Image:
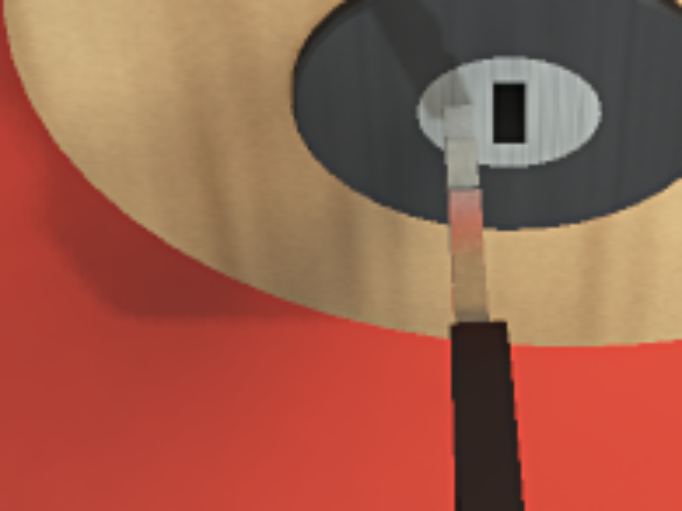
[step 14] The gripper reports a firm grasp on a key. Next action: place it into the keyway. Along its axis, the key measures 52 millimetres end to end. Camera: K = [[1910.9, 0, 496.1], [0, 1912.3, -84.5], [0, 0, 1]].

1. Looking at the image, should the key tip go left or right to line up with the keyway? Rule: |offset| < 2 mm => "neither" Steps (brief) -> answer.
Leading end at (458, 117), keyway at (509, 113)
Gap along the axis ≈ 0.4 mm
Pushed straight in, it lands at (458, 112)
Its miss has a component of 51.1 px left
Scale that way ≈ 14.07 px/mm
Offset = 51.1 / 14.07 = 3.6 mm
=> Right
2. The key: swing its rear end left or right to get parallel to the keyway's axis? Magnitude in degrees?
3° left
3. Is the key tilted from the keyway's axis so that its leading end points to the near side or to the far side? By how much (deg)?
12° to the far side
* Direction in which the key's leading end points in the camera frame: [-0.06, -0.59, 0.81]
